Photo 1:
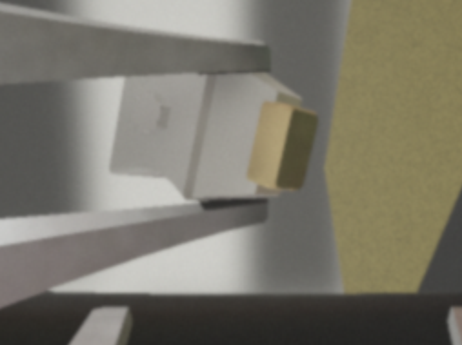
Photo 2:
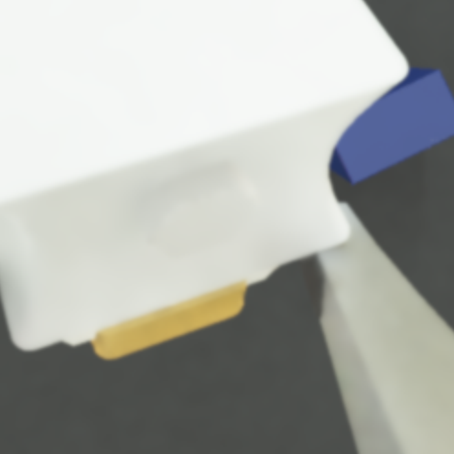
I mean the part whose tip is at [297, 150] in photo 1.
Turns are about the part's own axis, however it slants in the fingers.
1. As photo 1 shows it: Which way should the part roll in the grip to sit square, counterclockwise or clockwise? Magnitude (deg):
20 degrees counterclockwise
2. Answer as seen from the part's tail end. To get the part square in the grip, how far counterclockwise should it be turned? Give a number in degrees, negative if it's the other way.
-20
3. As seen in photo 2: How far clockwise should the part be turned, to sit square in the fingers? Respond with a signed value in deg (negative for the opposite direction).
20
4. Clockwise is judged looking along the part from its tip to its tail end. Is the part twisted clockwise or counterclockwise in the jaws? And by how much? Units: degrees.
20 degrees clockwise
